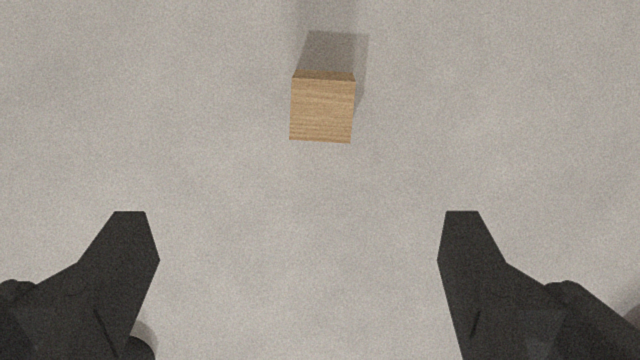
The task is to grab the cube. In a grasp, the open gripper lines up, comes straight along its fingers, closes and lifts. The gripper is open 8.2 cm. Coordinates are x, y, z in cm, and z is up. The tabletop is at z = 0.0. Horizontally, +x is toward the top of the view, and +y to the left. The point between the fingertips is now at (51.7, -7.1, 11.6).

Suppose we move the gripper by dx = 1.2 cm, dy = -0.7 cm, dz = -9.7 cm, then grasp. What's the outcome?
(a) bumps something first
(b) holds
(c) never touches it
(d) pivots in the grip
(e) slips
b
